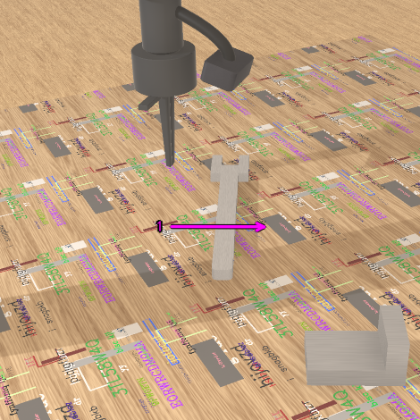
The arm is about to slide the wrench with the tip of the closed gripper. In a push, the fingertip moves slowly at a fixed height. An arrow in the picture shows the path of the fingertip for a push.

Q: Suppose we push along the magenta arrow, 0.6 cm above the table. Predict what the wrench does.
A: It slides, and turns counterclockwise by about 25° (seen from above).
